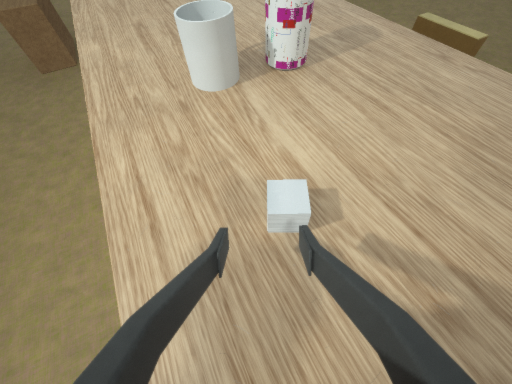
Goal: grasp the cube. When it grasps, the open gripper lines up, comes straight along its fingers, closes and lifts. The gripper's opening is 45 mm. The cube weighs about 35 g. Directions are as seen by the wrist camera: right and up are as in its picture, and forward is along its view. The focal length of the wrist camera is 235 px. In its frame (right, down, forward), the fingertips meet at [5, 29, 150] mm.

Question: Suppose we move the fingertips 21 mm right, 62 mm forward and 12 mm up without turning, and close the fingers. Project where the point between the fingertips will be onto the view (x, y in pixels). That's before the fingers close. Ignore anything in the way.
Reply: [284, 210]

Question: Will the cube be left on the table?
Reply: No

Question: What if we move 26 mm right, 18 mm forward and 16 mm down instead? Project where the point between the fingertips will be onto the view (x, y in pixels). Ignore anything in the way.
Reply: [298, 253]

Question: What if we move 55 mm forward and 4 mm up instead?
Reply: [261, 220]
